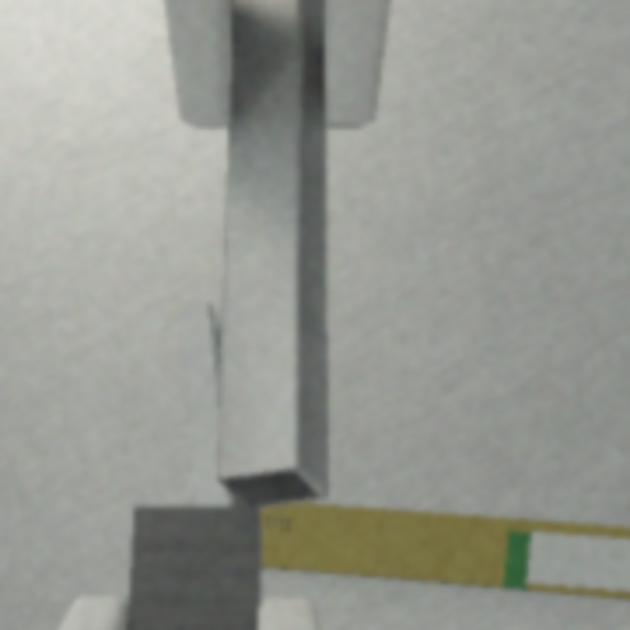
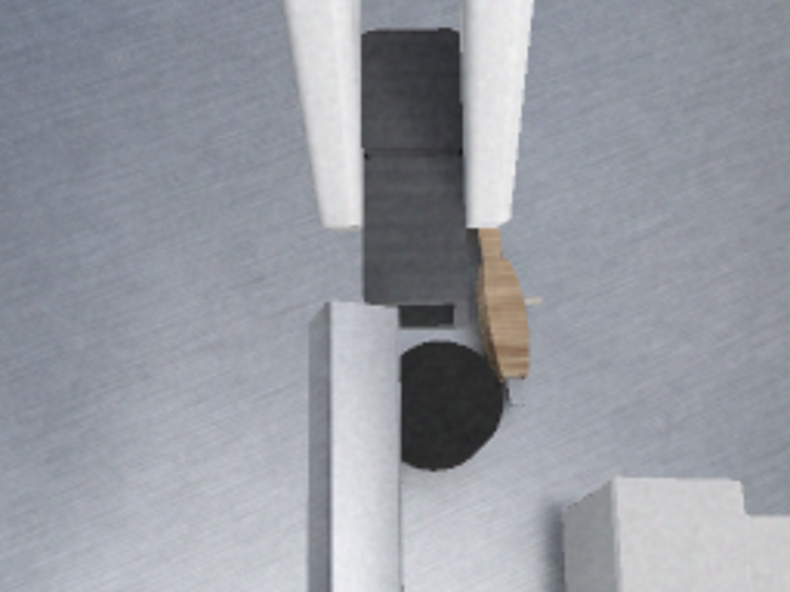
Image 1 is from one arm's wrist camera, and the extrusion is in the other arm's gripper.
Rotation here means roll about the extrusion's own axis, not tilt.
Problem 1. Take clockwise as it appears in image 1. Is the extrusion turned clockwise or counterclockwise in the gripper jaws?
Counterclockwise

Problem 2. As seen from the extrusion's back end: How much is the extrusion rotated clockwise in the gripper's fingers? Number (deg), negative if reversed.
21
